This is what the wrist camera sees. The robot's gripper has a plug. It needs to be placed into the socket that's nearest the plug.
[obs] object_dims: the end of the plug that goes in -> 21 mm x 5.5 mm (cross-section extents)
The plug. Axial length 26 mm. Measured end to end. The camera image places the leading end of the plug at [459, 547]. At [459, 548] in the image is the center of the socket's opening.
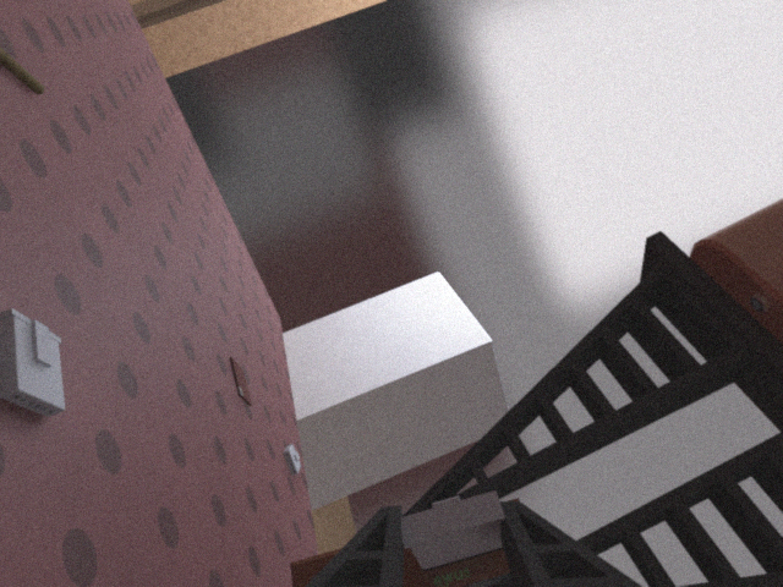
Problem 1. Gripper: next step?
It's lined up and straight, so guide it straight in.
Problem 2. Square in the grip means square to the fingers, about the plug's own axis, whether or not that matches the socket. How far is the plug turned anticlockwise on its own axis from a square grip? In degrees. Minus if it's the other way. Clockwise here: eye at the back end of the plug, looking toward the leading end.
11
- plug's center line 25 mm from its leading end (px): [451, 519]
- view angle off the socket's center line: 13°
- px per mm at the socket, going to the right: 4.0
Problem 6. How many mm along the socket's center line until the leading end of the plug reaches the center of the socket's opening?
Unclear when looking along the axis: about 0 to 3 mm. A side view would help.
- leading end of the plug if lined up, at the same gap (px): [459, 547]
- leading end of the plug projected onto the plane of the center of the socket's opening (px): [459, 547]
